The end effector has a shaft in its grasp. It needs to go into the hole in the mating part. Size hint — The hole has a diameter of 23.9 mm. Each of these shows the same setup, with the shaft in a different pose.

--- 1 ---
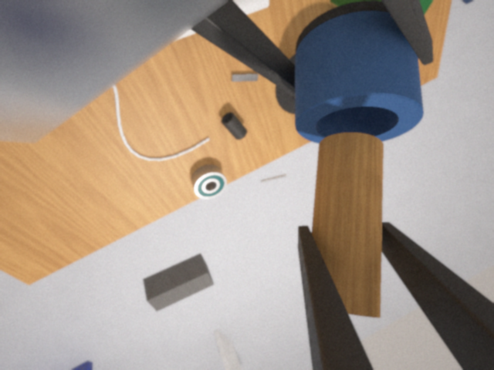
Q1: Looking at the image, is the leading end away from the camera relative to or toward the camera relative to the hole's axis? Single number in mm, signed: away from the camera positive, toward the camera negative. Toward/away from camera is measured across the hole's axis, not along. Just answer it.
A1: 3

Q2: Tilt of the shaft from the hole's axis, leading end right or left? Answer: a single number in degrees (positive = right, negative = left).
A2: 5

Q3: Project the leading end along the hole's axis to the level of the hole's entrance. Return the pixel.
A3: (349, 129)

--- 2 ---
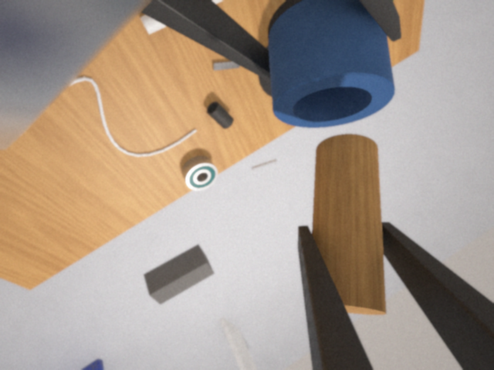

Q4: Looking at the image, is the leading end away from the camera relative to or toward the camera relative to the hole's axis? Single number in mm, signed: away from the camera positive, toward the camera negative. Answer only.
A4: 7

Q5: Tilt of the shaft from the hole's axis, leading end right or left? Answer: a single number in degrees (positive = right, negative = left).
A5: 5

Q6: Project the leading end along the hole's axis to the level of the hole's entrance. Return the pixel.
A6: (341, 113)

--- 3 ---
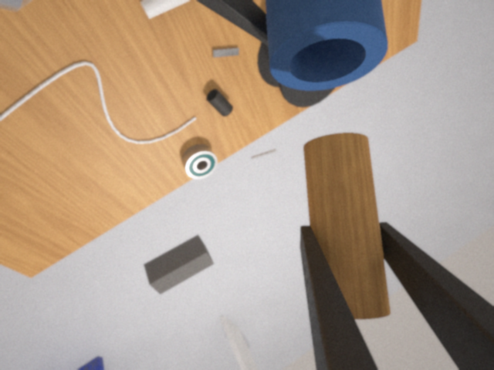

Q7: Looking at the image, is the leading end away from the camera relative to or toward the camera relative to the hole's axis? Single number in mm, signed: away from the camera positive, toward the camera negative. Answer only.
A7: 0

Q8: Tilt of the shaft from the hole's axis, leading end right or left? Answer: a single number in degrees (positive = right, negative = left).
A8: 0

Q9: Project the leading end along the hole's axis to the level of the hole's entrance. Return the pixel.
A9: (326, 62)

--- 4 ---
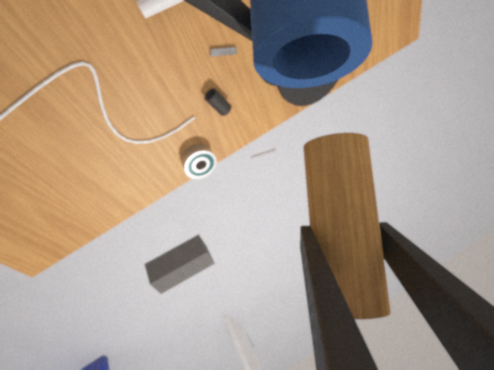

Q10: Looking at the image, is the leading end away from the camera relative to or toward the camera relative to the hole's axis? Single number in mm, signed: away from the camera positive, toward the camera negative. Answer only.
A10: 3

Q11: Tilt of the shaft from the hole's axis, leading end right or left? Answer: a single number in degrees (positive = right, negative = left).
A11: 0

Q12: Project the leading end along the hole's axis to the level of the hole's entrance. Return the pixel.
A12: (326, 61)

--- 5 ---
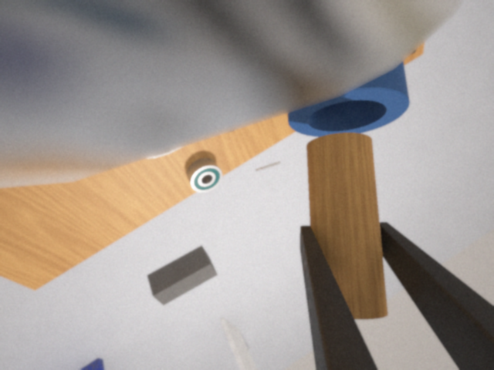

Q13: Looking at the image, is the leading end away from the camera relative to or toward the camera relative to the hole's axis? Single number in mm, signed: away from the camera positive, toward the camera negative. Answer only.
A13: -4

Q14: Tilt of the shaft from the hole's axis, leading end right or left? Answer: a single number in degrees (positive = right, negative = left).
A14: 2

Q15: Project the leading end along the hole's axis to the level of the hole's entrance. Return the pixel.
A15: (335, 114)

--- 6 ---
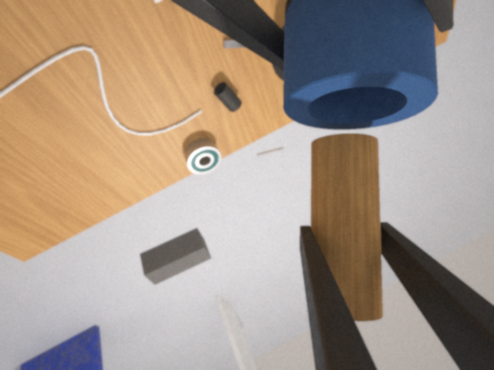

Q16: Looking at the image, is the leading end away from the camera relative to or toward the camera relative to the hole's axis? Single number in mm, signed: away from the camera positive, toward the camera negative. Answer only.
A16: 14

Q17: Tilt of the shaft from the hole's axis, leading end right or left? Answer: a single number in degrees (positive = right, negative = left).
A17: 0

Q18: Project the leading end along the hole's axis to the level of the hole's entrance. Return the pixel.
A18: (343, 126)

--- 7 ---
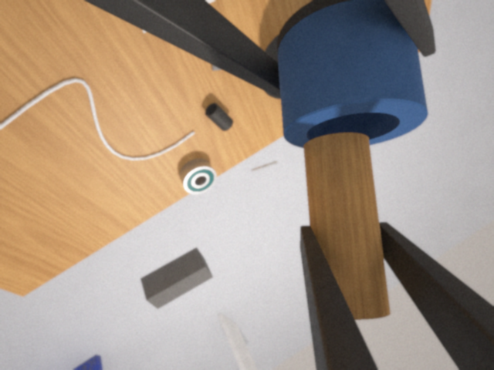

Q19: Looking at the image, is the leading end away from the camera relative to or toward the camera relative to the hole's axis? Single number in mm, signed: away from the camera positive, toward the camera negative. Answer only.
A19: 10

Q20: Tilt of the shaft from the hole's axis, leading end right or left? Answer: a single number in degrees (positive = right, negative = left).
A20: 0

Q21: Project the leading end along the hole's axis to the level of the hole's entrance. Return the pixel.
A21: (335, 143)

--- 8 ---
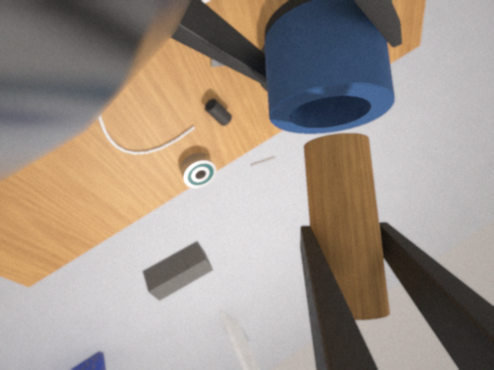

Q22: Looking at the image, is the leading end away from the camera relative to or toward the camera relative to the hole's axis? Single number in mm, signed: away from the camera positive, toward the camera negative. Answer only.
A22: 2

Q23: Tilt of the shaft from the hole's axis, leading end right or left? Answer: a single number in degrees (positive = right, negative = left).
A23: 0

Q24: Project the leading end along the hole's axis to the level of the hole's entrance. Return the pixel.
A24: (332, 115)
